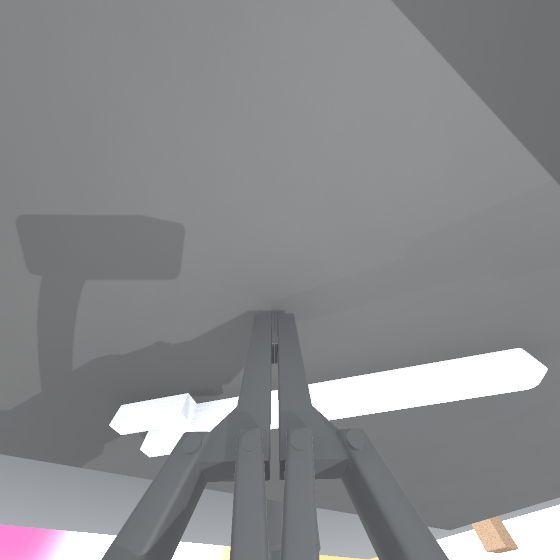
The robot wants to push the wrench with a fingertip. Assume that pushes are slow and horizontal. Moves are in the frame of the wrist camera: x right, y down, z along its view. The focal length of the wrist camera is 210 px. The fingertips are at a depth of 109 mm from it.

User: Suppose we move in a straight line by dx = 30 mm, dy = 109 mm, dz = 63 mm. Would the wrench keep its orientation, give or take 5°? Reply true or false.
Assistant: false

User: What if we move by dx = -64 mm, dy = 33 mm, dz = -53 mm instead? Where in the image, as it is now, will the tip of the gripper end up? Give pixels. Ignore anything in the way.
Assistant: (28, 487)

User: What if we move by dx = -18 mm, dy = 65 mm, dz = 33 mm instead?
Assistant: (249, 408)

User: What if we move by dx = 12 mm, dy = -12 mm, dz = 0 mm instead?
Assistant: (297, 299)

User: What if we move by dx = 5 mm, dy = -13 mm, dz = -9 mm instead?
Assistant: (285, 300)
